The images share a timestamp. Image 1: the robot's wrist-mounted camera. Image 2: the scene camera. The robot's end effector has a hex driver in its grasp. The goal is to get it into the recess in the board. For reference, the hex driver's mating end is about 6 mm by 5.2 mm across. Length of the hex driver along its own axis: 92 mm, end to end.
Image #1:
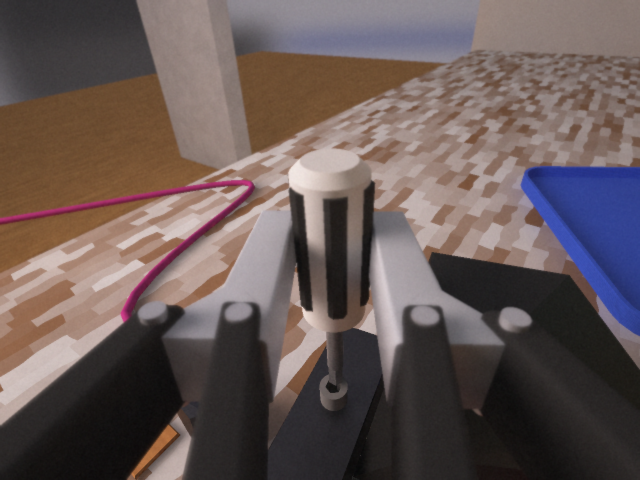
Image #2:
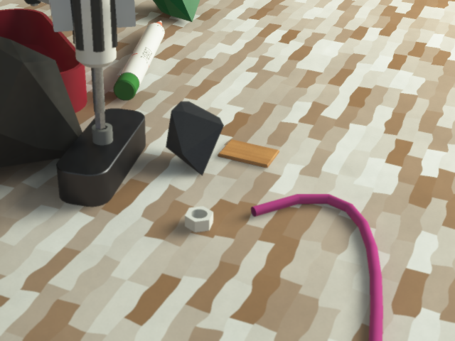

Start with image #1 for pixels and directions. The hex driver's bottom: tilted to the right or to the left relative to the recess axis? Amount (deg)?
0°
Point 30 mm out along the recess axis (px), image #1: (331, 336)
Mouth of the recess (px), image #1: (333, 386)
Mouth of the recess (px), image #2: (102, 127)
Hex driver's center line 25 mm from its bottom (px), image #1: (334, 338)
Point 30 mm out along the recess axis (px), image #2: (99, 76)
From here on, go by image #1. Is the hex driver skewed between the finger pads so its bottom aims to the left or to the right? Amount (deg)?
2° right
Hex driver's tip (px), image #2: (100, 127)
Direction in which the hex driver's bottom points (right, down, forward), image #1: [0.04, 0.81, 0.58]
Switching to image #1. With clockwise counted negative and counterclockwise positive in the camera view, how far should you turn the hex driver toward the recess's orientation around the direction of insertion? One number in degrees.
-24°
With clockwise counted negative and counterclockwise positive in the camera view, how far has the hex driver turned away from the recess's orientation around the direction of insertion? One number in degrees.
+24°
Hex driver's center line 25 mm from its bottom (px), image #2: (97, 85)
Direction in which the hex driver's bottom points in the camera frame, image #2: [-0.03, 0.86, 0.50]
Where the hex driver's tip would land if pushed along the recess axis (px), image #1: (335, 380)
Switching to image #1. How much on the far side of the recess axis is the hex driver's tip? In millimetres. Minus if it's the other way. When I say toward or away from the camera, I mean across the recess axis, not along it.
2
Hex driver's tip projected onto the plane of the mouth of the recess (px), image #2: (100, 129)
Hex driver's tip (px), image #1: (335, 379)
